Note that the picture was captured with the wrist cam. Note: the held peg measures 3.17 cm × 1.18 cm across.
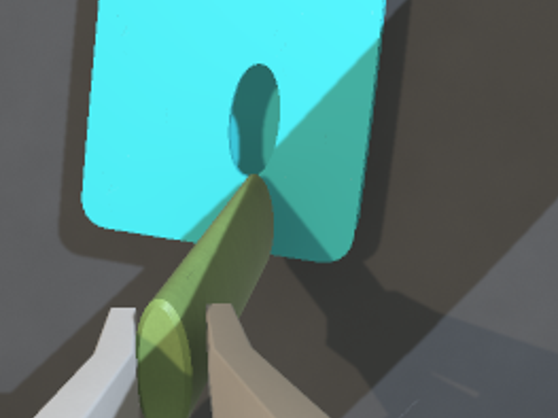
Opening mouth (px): (254, 121)
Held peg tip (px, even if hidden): (255, 222)
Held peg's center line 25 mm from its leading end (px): (241, 246)
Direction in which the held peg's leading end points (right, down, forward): [0.25, -0.21, 0.95]
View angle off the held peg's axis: 18°
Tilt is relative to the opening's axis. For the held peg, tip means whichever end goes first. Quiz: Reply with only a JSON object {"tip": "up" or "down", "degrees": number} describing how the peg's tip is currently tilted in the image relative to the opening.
{"tip": "up", "degrees": 4}
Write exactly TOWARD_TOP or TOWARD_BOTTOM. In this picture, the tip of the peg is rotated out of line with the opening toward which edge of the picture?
TOWARD_TOP
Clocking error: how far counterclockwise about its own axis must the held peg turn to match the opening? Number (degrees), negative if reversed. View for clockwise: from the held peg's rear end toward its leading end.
-7
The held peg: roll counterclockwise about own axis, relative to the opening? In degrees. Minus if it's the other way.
7
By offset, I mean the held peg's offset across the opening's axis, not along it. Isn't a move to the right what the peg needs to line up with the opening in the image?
No
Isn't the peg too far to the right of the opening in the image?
Yes
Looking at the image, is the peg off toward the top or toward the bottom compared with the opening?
It's off toward the bottom of the image.
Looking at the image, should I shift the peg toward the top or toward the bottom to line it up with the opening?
Shift it toward the top of the image.
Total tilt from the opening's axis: 4°
